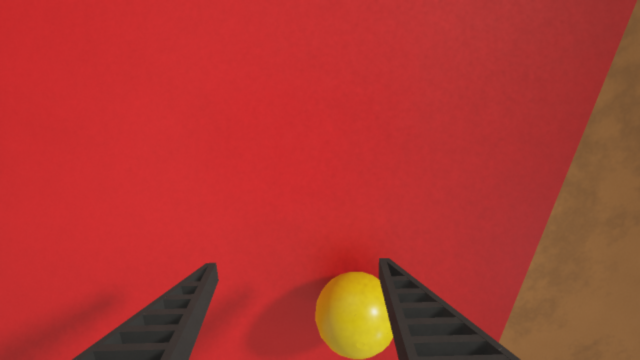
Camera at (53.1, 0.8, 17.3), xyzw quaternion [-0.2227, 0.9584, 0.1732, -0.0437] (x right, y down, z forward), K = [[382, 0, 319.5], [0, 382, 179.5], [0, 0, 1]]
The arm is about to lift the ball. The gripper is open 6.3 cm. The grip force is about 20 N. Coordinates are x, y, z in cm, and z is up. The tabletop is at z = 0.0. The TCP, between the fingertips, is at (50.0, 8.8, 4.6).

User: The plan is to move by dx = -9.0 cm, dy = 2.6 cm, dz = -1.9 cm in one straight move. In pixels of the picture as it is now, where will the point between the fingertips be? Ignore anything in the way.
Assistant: (442, 355)

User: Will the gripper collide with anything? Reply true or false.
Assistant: true

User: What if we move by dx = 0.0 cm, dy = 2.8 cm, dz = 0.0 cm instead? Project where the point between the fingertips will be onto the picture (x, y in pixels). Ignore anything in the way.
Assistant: (269, 320)

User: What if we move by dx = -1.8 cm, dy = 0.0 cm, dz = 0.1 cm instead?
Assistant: (338, 288)

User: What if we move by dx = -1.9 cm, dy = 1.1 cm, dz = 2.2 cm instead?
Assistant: (330, 348)

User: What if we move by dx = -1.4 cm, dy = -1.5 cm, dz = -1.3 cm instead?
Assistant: (346, 236)

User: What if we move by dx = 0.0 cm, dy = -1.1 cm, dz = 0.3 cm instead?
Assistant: (309, 252)
